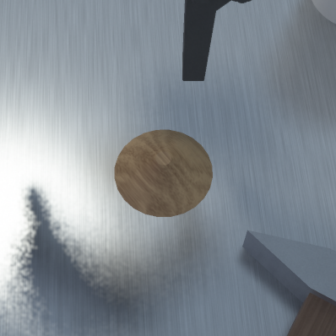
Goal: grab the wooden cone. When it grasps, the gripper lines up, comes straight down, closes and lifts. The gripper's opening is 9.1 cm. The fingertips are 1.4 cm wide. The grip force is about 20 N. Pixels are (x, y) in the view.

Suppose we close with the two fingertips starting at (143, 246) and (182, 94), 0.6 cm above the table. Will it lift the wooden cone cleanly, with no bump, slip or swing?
No.
